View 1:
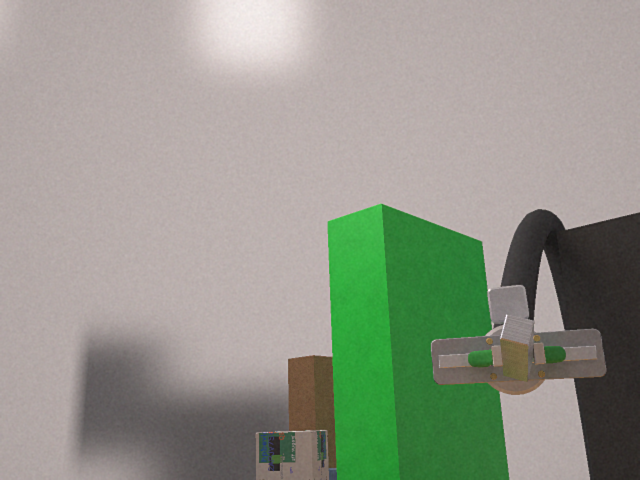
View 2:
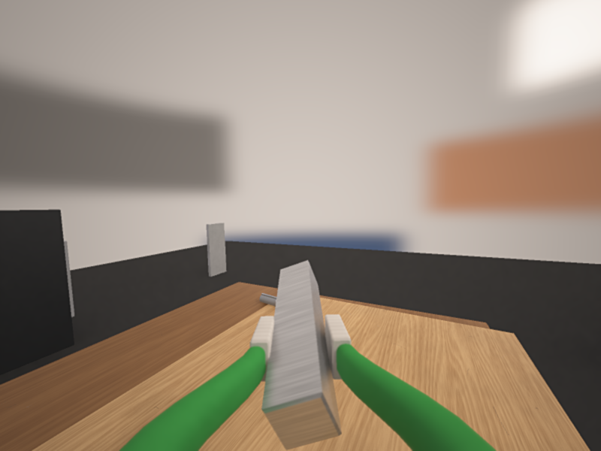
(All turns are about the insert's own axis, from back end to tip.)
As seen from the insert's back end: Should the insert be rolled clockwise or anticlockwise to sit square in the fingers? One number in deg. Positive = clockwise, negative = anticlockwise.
20
